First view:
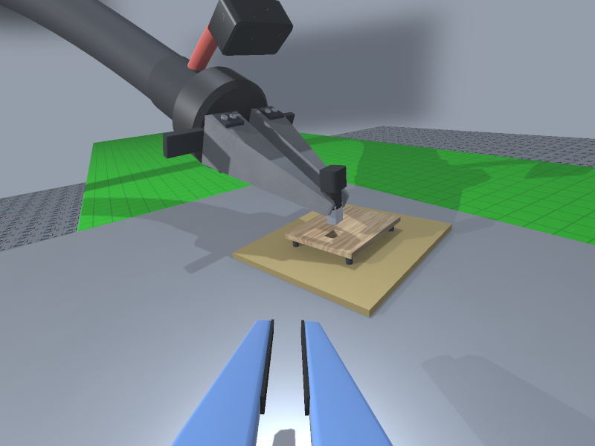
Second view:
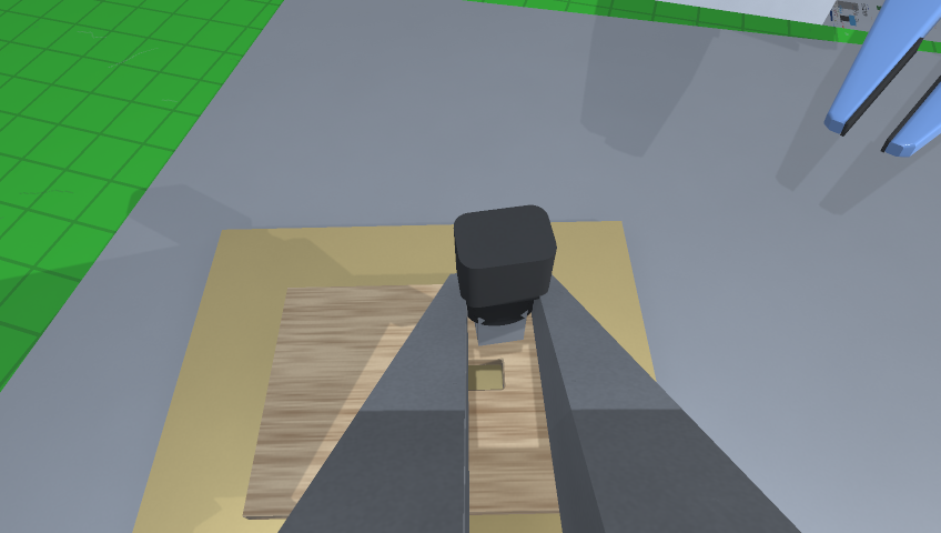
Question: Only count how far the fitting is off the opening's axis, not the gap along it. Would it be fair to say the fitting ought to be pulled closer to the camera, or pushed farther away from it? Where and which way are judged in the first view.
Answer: pushed
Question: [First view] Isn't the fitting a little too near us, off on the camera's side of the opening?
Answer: Yes
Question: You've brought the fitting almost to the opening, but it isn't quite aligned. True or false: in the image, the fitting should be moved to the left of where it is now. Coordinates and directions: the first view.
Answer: True
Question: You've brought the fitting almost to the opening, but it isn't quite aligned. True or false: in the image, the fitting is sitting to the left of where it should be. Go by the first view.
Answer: False
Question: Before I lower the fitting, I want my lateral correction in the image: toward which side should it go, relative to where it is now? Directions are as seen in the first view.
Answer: The left.
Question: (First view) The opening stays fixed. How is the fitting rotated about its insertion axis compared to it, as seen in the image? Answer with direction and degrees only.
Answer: counterclockwise 8 degrees
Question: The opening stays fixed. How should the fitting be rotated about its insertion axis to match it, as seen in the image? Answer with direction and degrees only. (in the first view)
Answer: clockwise 8 degrees
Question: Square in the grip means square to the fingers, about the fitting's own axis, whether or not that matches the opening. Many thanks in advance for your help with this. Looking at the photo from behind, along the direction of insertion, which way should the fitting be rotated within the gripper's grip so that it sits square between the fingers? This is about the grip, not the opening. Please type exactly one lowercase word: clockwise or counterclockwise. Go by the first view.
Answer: clockwise
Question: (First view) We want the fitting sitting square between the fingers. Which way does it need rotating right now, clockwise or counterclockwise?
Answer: It needs rotating clockwise, by 8°.
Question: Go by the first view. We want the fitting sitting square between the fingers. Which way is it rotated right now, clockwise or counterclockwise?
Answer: Right now it's rotated counterclockwise, by 8°.
